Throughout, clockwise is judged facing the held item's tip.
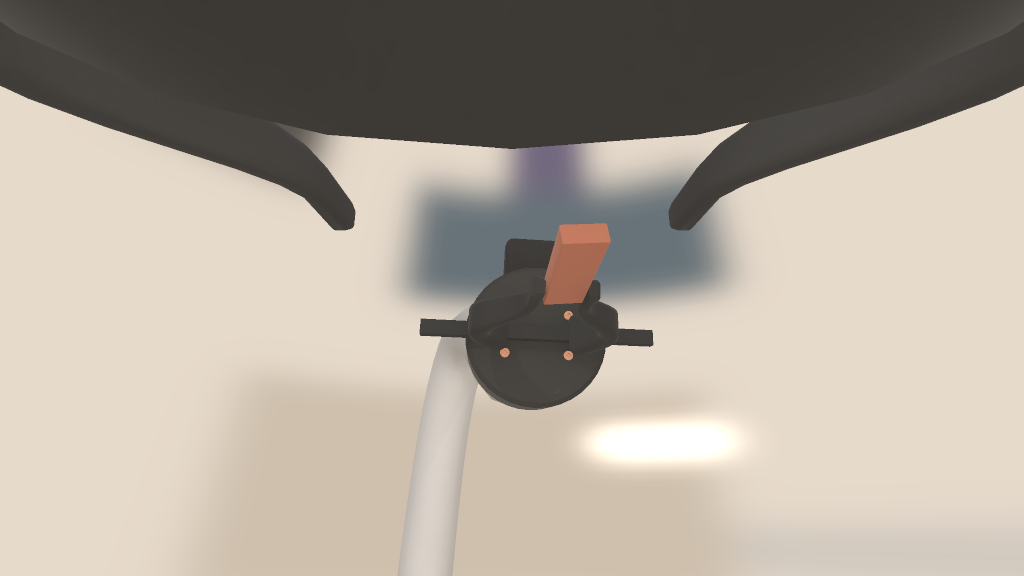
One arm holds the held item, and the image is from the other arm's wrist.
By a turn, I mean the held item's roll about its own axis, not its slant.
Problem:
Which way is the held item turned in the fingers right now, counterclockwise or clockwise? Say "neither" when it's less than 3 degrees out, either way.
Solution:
counterclockwise
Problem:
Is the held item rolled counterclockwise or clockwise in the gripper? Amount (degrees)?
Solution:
counterclockwise, 7 degrees
